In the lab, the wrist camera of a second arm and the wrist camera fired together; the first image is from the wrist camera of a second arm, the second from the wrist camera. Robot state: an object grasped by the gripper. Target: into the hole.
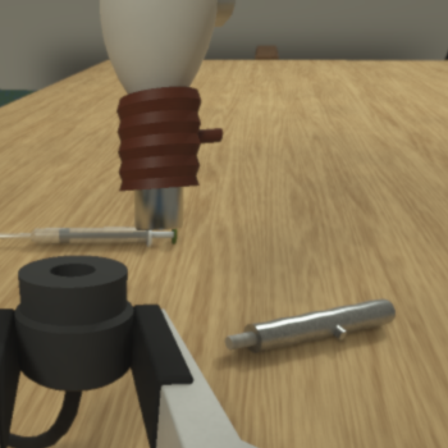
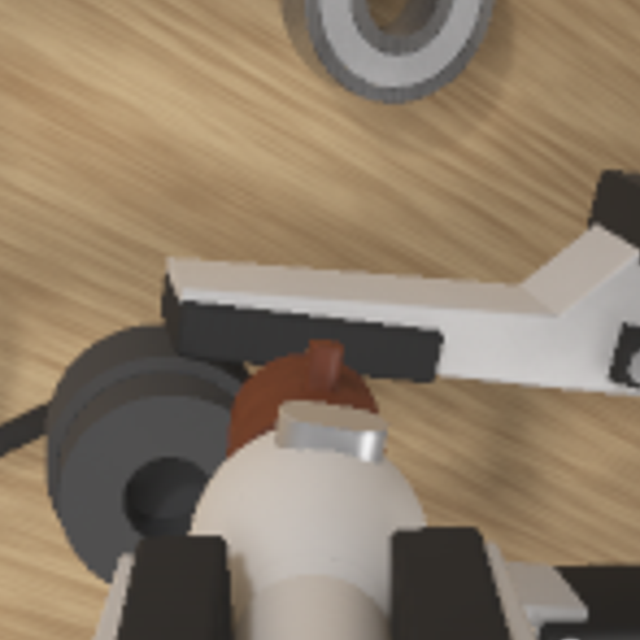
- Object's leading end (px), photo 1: (158, 228)
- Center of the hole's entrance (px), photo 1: (72, 269)
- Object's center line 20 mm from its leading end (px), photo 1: (158, 111)
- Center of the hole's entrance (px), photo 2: (169, 501)
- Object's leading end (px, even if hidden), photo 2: (304, 402)
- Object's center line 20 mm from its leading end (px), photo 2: (306, 476)
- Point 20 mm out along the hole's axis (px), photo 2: (182, 577)
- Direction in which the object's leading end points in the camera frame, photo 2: [0.00, -0.46, 0.89]
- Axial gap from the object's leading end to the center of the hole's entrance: 10.8 mm
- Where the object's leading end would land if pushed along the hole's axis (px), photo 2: (289, 370)
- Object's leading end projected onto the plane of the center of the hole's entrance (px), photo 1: (155, 282)

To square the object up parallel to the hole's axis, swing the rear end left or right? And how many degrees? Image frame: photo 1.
3° right

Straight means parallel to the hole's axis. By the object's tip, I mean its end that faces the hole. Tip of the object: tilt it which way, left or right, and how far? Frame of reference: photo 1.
3° to the left

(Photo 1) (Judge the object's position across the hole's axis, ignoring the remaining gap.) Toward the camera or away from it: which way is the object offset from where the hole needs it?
Toward

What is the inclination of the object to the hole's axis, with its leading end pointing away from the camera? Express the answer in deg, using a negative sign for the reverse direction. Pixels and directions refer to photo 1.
-7

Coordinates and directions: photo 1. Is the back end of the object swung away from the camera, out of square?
Yes

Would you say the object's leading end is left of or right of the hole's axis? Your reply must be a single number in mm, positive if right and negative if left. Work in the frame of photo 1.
+17.4

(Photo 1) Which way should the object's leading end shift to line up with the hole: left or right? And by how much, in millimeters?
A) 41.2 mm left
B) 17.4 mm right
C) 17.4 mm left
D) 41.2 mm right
C
